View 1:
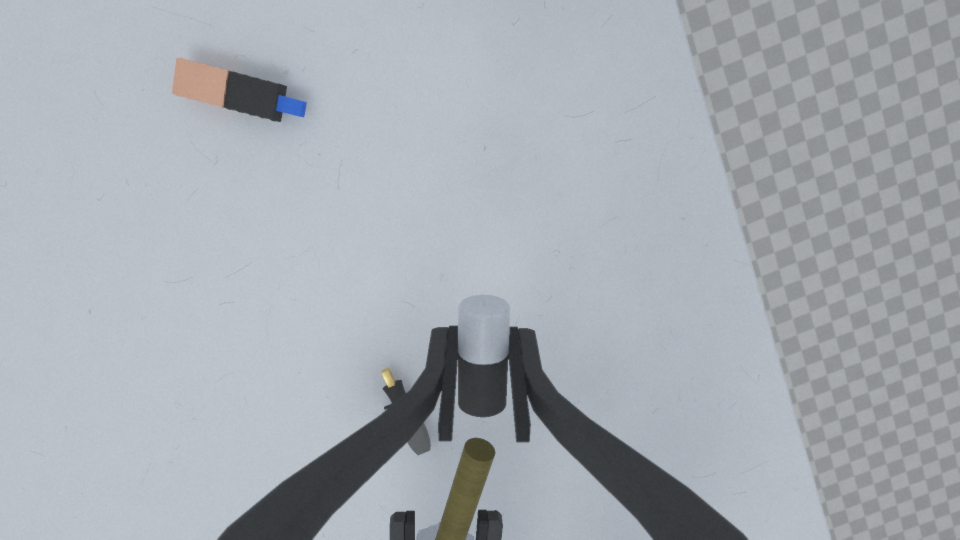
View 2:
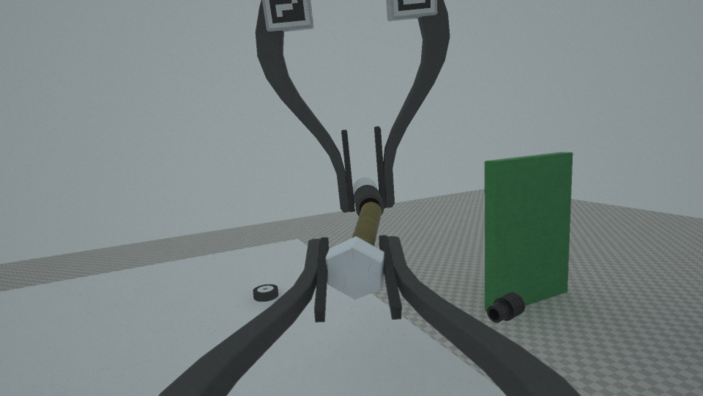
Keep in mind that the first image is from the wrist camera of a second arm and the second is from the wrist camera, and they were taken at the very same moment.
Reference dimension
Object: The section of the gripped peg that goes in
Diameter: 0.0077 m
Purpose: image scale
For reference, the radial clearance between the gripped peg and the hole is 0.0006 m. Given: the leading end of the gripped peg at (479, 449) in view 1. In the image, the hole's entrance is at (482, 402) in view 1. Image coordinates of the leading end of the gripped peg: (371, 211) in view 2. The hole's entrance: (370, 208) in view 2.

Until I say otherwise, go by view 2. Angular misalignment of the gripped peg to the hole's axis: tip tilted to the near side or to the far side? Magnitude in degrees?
Near side, 1 degree
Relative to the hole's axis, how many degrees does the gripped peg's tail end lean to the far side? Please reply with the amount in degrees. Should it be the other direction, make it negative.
1
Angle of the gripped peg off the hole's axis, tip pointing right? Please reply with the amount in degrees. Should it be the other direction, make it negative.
14
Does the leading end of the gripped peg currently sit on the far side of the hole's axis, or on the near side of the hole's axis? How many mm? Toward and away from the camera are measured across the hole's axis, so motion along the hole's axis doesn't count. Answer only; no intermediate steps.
Near side, 3.0 mm
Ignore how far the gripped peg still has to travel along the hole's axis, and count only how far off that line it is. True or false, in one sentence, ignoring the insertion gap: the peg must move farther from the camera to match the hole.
True, it must move farther from the camera.
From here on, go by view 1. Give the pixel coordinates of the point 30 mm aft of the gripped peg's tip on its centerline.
(452, 533)
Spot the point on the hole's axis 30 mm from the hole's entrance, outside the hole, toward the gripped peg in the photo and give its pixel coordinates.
(480, 499)
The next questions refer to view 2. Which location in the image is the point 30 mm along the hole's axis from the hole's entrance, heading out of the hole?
(378, 239)
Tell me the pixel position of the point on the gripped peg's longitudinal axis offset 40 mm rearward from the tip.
(354, 271)
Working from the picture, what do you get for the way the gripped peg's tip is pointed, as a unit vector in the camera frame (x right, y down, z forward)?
[0.16, -0.40, 0.90]
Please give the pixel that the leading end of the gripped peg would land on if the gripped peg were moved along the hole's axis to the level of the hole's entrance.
(368, 201)
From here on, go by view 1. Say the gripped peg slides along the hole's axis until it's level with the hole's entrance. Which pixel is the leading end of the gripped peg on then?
(480, 409)
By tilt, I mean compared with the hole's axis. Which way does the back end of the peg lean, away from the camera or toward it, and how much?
Away from the camera, 4 degrees.
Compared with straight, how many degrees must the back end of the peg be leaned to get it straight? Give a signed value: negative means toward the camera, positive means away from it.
-4°
